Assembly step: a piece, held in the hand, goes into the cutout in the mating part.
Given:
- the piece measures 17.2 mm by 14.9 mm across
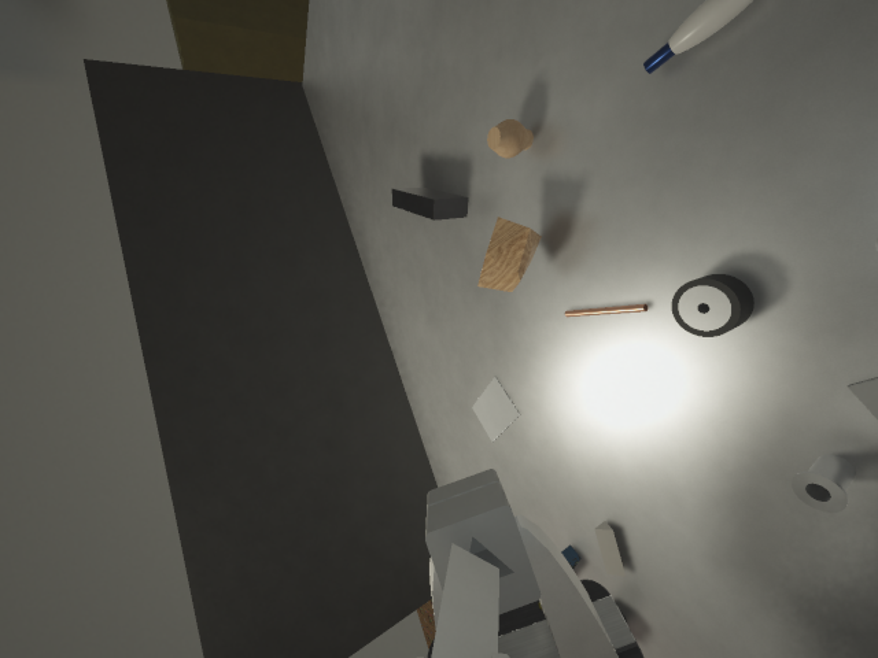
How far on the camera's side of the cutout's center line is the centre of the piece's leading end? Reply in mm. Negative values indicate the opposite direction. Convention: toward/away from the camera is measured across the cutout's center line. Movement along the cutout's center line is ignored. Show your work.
Tip at [469, 566], cutout at [483, 566]
Gap along the axis ≈ 6.5 mm
Pushed straight in, it lands at [467, 553]
Its miss has a component of 15.7 px nearer to the camera
Scale that way ≈ 2.9 px/mm
Offset = 15.7 / 2.9 = 5.4 mm
=> +5.4
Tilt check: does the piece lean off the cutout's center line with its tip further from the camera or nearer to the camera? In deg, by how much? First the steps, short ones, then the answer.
Tip at [469, 566]
20 mm back along its center line: [461, 630]
If it were straight, that would be at [475, 616]
The difference has a component of 13.7 px further from the camera
At about 3.7 px/mm, that's 13.7 / 3.7 = 3.7 mm
Its tail end leans asin(3.7 / 20) = 11° that way, so its tip points nearer to the camera
=> Nearer, 11°
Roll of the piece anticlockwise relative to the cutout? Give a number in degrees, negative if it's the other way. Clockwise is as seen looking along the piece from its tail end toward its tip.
+15
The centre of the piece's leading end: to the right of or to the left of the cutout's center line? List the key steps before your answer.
Tip at [469, 566], cutout at [483, 566]
Gap along the axis ≈ 6.5 mm
Pushed straight in, it lands at [467, 553]
Its miss has a component of 13.4 px to the left
Scale that way ≈ 2.88 px/mm
Offset = 13.4 / 2.88 = 4.7 mm
=> Left
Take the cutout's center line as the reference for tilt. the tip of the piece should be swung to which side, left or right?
left
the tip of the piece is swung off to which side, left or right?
right
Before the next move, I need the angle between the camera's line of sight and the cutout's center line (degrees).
35°
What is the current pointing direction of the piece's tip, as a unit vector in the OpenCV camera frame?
[0.18, -0.20, 0.96]
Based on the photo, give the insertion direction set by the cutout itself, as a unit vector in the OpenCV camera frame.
[-0.01, 0.02, 1.00]
